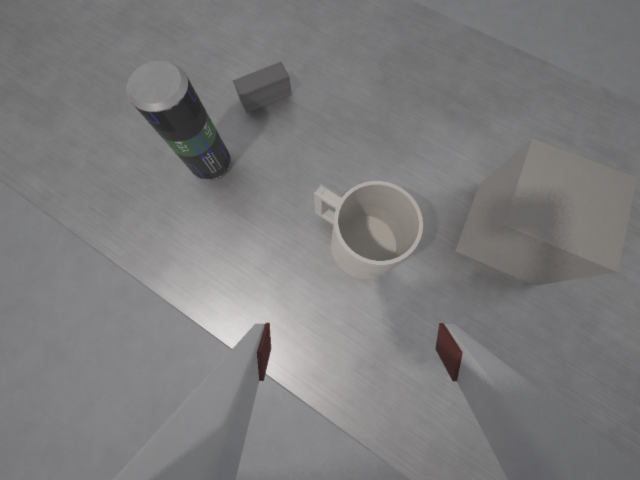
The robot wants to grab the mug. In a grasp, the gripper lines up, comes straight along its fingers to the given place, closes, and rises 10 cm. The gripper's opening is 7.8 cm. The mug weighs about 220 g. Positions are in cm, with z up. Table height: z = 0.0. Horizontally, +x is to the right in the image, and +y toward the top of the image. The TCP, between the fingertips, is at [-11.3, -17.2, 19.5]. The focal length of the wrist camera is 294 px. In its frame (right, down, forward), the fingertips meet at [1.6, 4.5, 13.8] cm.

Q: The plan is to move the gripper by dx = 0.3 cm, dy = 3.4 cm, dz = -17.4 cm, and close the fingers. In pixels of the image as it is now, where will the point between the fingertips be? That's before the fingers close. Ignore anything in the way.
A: [338, 294]

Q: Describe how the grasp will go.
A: The fingers miss it, and close on air.
